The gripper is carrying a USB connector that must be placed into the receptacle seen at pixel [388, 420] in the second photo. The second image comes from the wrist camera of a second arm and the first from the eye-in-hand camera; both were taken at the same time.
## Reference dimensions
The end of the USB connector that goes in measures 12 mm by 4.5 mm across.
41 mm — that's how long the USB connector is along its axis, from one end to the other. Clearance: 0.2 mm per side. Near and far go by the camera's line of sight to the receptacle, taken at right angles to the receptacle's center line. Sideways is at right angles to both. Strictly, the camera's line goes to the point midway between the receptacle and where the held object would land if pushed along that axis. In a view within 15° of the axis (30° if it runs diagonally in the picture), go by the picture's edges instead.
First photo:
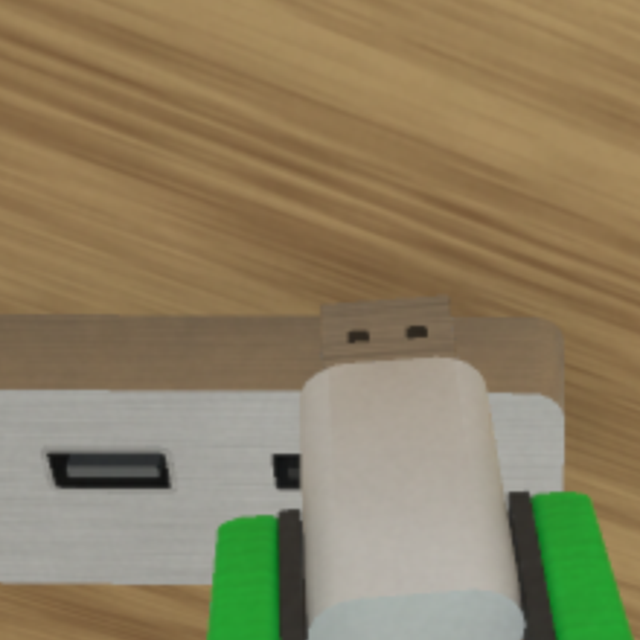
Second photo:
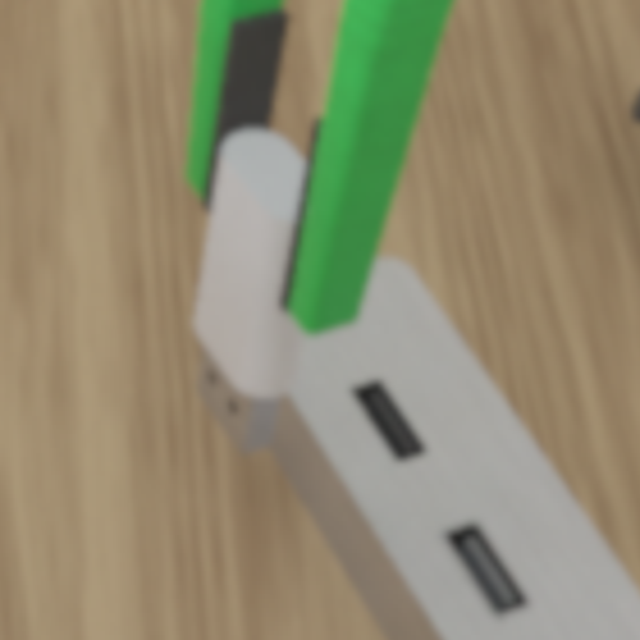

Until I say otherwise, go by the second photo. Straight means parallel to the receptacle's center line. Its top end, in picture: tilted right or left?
left

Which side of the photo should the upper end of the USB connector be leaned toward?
The right.

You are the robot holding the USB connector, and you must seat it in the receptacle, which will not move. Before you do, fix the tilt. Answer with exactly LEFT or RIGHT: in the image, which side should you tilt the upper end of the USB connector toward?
RIGHT

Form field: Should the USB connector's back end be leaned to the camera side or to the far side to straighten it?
The back end should be leaned 6.5° to the camera side.

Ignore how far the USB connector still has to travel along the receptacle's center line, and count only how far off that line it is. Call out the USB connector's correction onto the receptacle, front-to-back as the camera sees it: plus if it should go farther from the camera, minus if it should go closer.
+9.2 mm

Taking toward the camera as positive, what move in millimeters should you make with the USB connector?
-9.2 mm

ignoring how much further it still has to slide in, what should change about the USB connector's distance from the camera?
make it farther

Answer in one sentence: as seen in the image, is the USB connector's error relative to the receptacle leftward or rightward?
Its error is leftward.

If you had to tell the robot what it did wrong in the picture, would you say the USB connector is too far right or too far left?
I'd say it's too far left.

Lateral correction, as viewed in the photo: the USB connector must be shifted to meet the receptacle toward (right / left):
Right
